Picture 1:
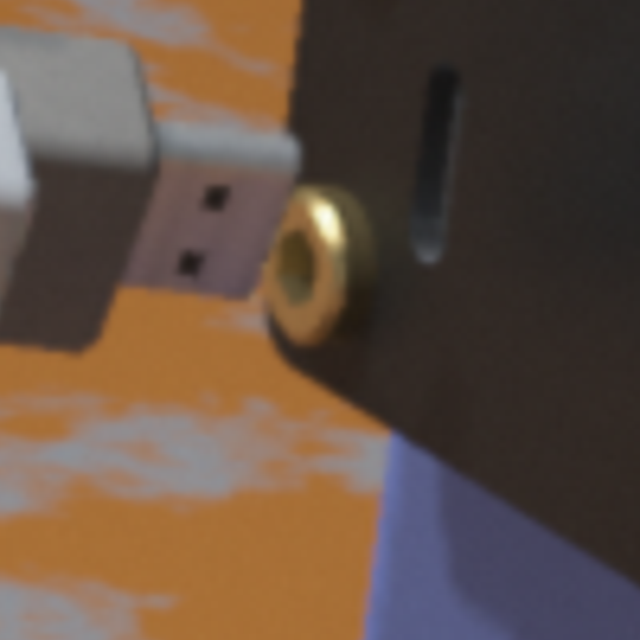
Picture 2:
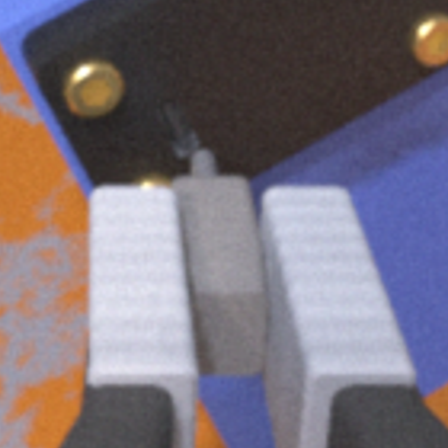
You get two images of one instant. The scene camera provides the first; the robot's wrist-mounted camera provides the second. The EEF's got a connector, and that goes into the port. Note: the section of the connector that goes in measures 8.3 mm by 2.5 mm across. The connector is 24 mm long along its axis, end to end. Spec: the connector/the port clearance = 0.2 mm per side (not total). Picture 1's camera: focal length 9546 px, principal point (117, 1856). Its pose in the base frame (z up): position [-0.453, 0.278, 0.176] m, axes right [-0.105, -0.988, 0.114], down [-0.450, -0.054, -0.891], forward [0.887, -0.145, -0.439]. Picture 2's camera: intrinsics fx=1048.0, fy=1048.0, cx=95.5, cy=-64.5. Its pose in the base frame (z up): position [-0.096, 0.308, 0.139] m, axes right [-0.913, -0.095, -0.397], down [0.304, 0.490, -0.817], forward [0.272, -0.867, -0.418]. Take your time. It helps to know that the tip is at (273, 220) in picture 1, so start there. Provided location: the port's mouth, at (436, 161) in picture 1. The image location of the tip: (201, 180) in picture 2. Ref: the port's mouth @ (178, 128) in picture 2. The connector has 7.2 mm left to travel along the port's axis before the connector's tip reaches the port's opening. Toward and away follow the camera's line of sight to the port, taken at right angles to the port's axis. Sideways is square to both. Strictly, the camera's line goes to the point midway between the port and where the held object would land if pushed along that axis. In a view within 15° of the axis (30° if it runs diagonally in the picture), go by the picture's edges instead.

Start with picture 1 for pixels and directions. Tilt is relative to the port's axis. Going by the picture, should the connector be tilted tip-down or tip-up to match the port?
tip-up
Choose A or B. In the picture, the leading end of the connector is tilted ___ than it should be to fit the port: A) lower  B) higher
A
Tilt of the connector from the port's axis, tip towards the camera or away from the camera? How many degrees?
13° towards
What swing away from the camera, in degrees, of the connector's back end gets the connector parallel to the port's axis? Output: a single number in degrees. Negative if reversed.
-13
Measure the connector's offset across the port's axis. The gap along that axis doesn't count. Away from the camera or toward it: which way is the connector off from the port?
away
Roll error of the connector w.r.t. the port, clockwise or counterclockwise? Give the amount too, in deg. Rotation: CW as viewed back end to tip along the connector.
24° clockwise
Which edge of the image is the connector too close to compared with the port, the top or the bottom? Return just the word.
bottom
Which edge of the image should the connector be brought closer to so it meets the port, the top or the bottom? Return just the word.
top
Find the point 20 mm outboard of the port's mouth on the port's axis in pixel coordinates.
(25, 182)
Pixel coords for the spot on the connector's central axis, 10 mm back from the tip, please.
(47, 191)
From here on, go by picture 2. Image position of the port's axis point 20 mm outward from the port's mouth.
(246, 226)
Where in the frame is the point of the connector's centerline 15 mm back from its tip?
(215, 267)
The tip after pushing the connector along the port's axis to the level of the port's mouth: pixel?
(179, 147)
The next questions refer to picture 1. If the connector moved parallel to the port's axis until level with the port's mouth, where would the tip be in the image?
(418, 212)
